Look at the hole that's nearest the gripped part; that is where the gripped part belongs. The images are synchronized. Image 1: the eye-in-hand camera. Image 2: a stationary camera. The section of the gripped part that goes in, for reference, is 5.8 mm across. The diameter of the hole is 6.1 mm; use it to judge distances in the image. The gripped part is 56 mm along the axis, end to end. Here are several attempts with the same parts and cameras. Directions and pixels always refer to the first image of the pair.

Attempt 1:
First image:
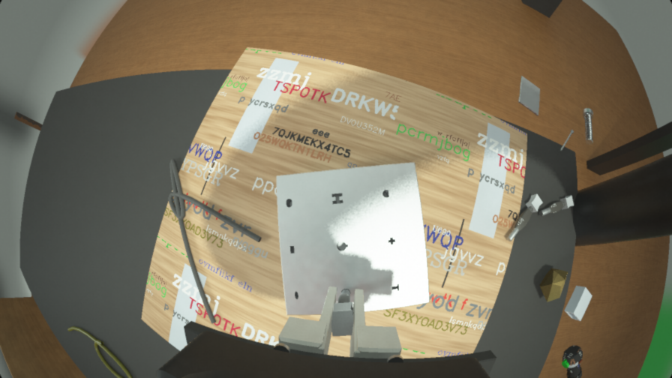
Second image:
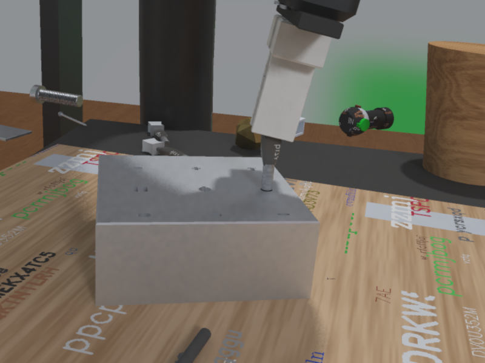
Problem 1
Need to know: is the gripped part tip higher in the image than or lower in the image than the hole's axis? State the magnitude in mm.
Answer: 0.0 mm
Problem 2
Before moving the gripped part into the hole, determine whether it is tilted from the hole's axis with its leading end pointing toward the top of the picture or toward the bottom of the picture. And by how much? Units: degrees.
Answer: 0°
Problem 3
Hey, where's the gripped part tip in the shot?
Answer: (345, 293)
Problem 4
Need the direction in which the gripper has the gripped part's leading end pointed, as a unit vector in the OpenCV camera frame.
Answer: [0.06, 0.19, 0.98]

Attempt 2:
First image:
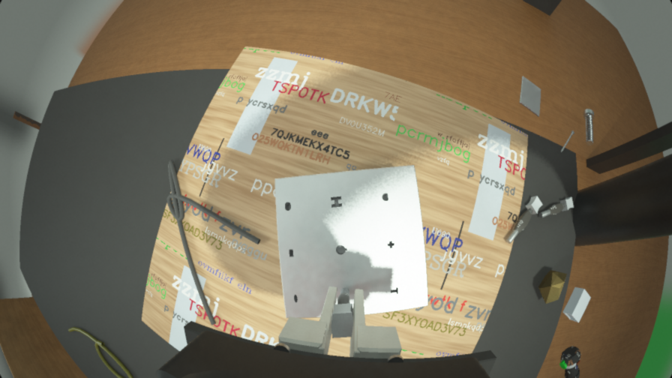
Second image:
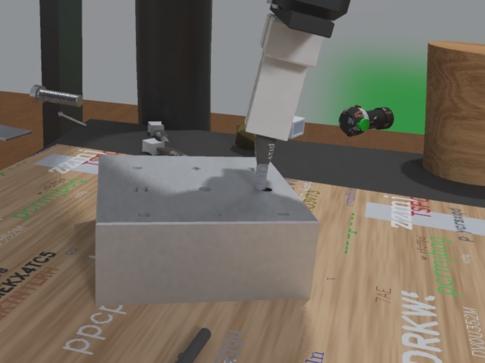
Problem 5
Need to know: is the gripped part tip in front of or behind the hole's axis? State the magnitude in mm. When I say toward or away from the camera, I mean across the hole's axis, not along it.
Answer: 3.4 mm in front
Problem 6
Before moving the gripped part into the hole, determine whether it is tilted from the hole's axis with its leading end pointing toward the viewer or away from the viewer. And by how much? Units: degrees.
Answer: 1° toward
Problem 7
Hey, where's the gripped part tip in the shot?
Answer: (345, 291)
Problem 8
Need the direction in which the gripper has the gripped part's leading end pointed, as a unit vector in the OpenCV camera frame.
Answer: [0.06, 0.16, 0.99]

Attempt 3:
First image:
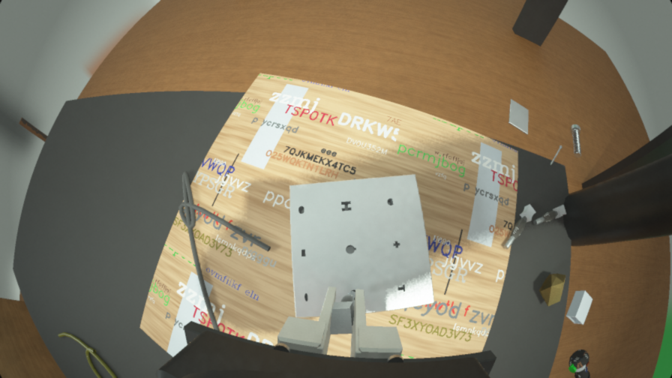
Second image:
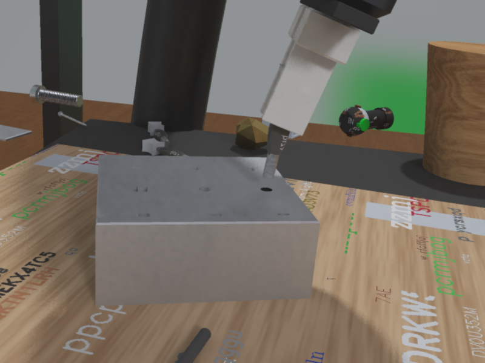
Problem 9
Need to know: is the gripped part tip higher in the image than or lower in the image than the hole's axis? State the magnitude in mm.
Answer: 0.1 mm higher
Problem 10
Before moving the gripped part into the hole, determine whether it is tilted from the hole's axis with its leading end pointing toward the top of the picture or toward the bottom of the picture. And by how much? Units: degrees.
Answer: 6° up
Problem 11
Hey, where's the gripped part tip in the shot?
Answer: (352, 295)
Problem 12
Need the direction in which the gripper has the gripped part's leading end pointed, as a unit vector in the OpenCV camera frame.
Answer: [0.16, 0.23, 0.96]

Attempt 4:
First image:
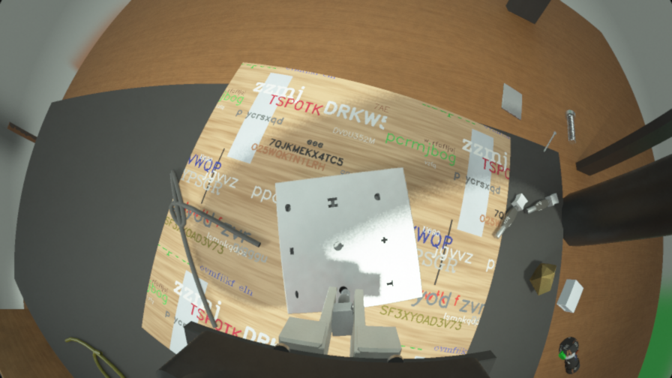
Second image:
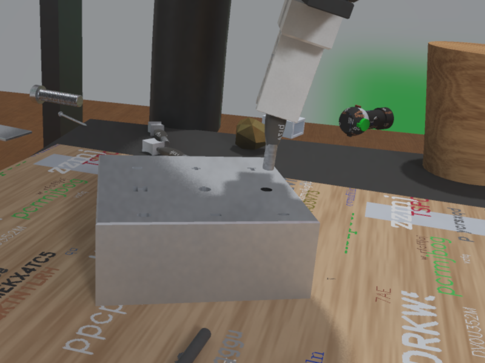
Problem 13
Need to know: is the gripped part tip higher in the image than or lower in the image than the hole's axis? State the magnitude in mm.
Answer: 0.0 mm
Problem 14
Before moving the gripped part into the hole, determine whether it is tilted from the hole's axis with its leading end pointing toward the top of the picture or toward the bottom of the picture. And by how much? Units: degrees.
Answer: 3° up
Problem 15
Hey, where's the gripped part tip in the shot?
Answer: (345, 293)
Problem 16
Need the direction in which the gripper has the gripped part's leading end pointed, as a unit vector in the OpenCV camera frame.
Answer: [0.06, 0.19, 0.98]
